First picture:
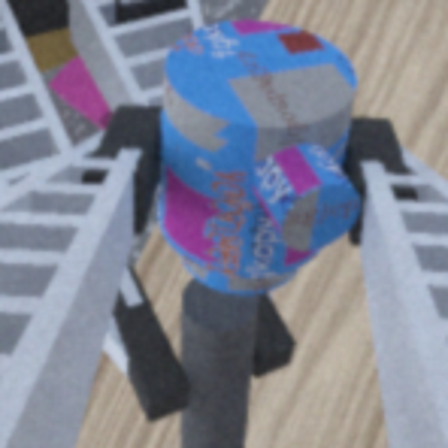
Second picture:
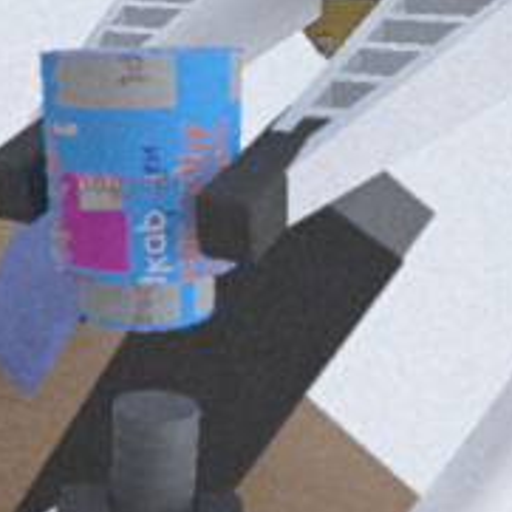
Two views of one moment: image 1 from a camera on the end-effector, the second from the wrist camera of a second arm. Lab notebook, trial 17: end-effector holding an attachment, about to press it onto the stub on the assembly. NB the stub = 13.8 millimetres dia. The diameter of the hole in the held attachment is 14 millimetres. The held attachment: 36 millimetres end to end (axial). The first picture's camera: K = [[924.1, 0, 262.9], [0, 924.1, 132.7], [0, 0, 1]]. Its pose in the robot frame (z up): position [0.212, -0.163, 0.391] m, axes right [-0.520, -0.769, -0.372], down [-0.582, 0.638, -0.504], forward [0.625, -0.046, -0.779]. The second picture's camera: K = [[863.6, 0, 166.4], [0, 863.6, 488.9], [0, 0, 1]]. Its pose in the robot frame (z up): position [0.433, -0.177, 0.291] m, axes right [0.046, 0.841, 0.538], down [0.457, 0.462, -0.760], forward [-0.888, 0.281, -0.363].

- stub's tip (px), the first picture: (219, 299)
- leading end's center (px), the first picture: (240, 250)
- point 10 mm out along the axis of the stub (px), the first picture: (221, 262)
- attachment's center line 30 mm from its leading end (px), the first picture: (257, 104)
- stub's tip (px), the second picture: (156, 405)
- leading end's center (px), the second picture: (147, 309)
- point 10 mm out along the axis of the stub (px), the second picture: (159, 346)
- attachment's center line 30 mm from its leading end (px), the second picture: (142, 100)
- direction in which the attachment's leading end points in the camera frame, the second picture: [0.02, 0.87, 0.49]
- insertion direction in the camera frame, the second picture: [-0.05, 0.89, 0.45]
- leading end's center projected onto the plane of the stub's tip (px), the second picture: (144, 398)
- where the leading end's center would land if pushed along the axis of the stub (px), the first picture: (237, 306)
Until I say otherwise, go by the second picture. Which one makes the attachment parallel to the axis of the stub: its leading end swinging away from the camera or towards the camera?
towards
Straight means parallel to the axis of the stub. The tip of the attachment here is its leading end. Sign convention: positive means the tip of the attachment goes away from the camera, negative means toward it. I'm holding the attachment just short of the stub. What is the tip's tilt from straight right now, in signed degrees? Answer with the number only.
2.2
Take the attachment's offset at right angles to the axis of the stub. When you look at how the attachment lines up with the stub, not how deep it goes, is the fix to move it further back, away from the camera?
No
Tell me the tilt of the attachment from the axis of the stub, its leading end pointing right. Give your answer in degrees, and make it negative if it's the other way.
3.6
